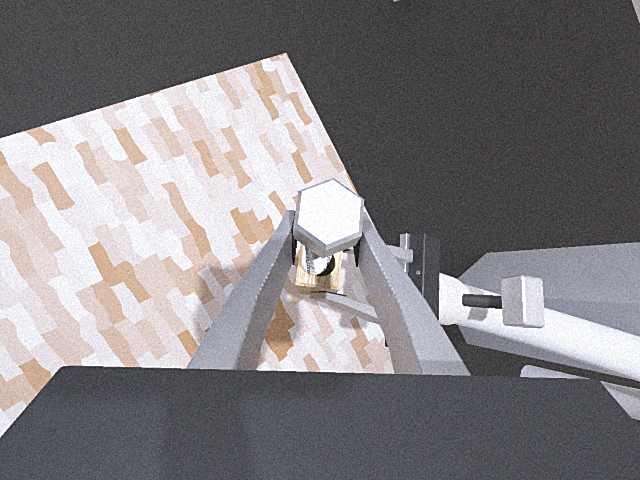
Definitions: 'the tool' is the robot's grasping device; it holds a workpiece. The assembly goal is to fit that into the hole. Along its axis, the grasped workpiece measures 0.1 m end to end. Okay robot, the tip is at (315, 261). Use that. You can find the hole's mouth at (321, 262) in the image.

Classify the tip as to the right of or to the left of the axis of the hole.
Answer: left
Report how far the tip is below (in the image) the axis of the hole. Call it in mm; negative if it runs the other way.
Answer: 0.7
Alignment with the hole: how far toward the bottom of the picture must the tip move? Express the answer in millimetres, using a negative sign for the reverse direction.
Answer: -0.7
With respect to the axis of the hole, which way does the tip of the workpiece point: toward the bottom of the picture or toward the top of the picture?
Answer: down
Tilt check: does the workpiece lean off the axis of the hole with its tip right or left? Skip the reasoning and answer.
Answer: left
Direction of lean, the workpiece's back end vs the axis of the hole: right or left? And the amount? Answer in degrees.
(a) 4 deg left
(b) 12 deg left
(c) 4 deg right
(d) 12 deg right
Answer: c
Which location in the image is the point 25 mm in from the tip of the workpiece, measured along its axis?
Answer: (317, 253)
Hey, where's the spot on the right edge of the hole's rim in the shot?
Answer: (335, 262)
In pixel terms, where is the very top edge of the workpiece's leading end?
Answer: (315, 249)
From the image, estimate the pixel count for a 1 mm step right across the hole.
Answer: 1.3
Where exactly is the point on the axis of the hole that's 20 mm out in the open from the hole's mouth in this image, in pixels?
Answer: (321, 256)
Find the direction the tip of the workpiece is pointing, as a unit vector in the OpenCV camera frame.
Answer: [-0.08, 0.29, 0.95]
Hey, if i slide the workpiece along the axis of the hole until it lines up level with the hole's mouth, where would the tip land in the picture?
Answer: (315, 263)
